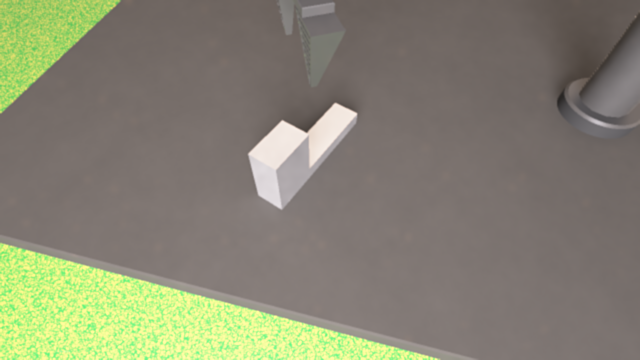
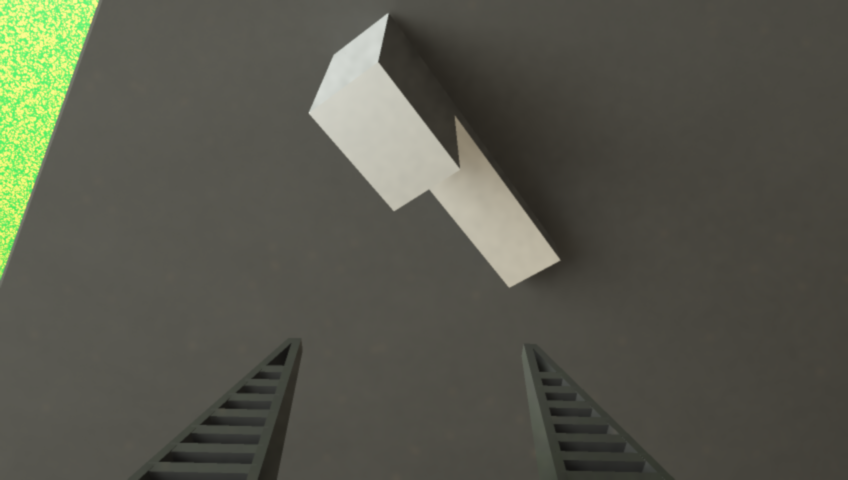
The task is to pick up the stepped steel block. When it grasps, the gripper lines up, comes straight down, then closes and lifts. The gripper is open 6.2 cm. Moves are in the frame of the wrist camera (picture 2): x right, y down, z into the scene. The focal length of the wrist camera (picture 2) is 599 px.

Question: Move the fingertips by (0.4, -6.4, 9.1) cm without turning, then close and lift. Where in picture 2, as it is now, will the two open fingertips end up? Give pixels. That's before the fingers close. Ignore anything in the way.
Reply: (353, 158) and (496, 162)

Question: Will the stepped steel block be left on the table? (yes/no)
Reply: yes

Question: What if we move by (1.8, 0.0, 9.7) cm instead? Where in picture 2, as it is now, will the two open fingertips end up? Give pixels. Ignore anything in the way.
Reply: (387, 306) and (527, 309)

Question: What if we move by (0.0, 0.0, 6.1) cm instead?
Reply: (334, 316) and (496, 320)

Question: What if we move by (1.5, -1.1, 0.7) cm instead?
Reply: (359, 303) and (571, 308)

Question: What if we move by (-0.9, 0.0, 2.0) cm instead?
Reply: (284, 333) and (482, 338)

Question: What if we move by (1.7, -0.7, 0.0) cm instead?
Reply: (363, 319) and (584, 325)

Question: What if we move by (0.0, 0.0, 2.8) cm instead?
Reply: (319, 329) and (508, 334)

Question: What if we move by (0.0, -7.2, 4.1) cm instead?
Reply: (325, 117) and (503, 123)
